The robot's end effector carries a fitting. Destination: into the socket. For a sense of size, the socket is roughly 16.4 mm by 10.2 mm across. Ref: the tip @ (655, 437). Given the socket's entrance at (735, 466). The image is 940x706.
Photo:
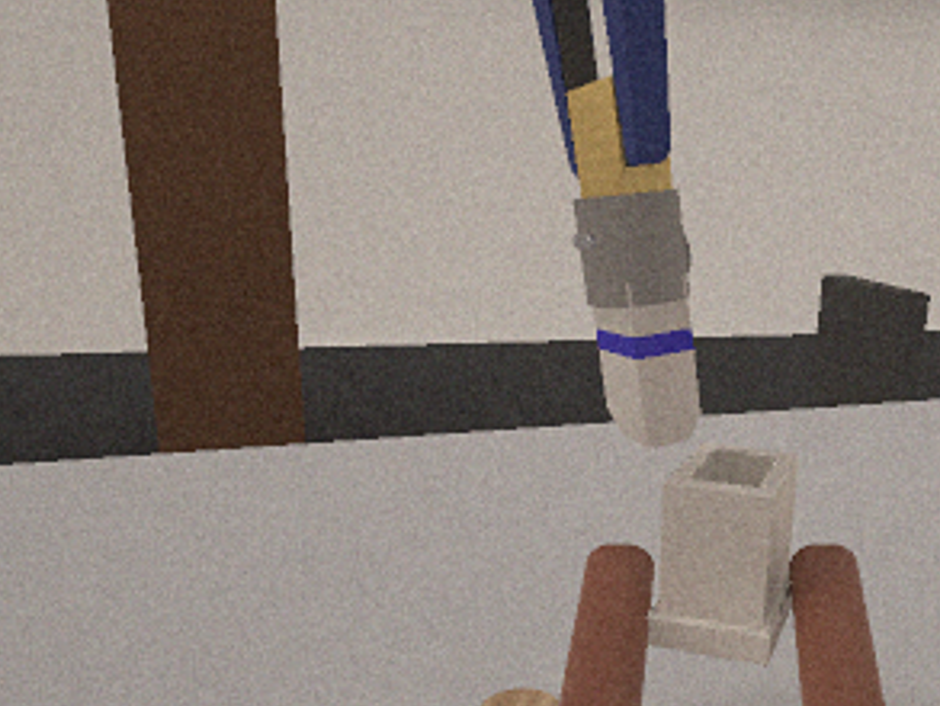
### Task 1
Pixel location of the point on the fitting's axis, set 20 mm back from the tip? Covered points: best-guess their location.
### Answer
(638, 296)
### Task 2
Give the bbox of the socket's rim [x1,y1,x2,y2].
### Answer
[688, 447, 778, 487]
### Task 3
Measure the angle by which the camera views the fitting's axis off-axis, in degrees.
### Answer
76.0
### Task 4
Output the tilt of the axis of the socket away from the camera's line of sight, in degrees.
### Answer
72.6
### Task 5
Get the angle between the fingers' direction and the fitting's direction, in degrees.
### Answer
1.6
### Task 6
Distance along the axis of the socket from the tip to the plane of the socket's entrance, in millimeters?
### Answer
5.6 mm
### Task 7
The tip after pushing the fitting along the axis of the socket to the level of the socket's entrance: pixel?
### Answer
(654, 474)
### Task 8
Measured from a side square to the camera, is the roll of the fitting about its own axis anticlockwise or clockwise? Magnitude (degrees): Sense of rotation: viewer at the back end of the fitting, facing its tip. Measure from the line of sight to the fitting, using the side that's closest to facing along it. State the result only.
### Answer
21.2° anticlockwise
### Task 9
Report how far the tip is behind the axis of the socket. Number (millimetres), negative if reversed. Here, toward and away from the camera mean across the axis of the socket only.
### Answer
-6.1
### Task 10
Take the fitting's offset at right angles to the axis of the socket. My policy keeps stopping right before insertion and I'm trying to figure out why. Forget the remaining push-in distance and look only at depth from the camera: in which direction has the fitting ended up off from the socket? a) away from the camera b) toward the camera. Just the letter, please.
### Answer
b
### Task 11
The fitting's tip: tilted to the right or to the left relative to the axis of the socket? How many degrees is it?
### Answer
9.2° right
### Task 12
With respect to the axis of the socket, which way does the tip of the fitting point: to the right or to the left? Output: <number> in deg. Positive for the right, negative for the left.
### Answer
9.2
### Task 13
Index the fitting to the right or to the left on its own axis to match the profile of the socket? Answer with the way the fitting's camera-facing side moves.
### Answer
Left
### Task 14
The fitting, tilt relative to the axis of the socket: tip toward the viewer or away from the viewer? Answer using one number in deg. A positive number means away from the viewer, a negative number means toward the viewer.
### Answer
-1.4
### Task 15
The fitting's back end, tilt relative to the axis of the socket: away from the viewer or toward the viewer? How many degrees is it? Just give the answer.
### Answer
1.4° away
